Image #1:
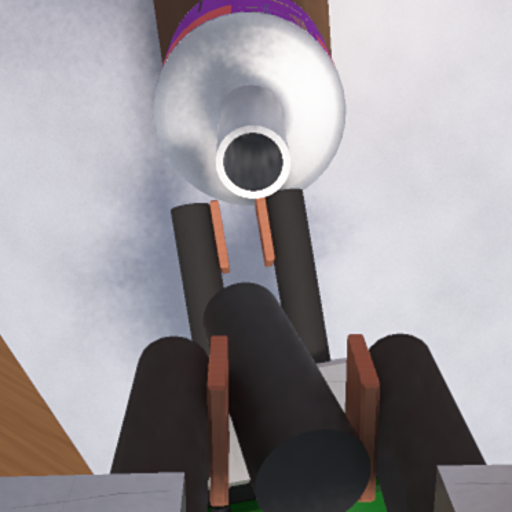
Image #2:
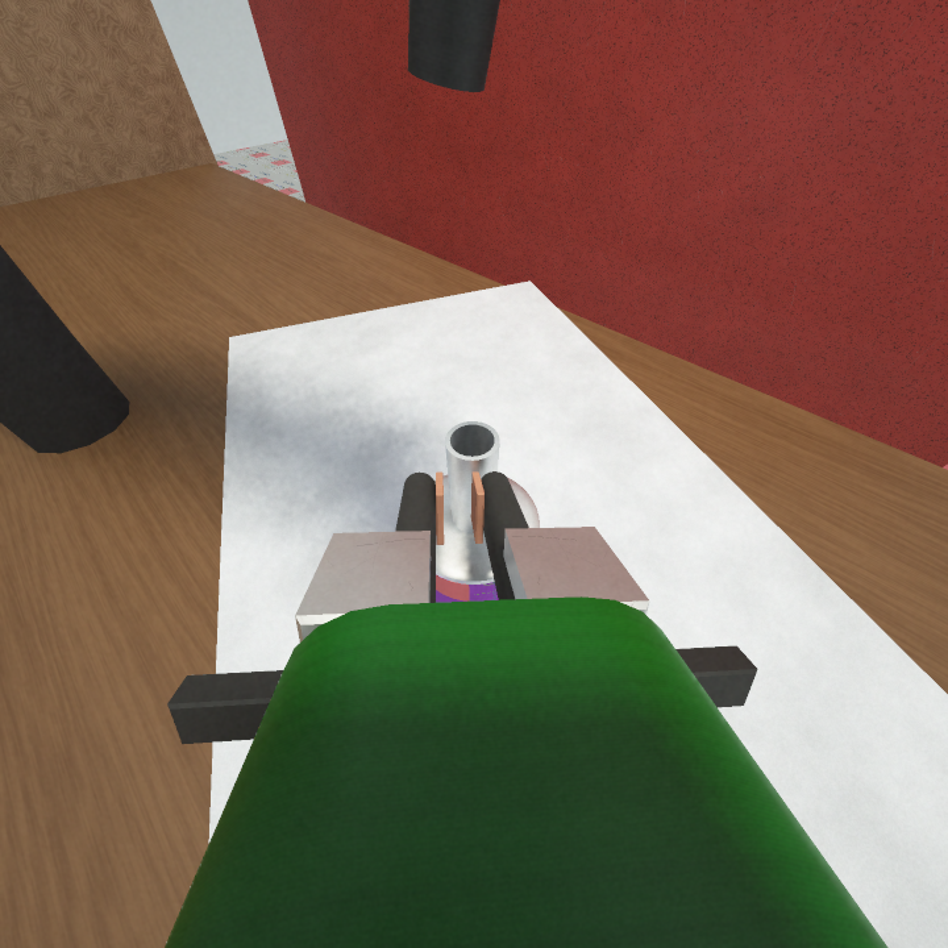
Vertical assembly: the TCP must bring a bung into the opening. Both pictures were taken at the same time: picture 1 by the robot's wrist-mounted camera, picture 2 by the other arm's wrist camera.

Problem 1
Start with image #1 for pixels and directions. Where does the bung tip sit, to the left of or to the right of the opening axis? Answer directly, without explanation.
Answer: left
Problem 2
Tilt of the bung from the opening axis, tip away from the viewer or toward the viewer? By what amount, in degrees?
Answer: 2 degrees toward
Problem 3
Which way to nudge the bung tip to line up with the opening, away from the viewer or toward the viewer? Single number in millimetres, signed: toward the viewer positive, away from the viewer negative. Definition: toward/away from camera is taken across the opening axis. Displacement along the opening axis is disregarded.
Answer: 0.3
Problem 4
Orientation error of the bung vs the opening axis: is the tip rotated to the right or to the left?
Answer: left
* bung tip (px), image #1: [241, 317]
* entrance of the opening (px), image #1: [253, 162]
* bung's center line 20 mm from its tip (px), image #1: [268, 378]
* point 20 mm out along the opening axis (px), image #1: [254, 187]
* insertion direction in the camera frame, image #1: [-0.08, -0.46, 0.88]
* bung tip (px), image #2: [446, 78]
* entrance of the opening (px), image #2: [472, 440]
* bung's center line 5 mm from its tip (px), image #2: [450, 37]
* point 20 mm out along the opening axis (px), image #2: [471, 394]
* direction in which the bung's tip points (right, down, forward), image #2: [-0.19, 0.59, 0.79]
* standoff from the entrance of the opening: 89.2 mm
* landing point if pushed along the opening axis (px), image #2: [462, 440]
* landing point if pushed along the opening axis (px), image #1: [240, 163]
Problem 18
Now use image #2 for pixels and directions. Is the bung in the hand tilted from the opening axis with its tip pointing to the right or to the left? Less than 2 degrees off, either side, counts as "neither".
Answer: left
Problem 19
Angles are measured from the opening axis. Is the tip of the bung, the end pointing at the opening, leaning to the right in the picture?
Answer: No
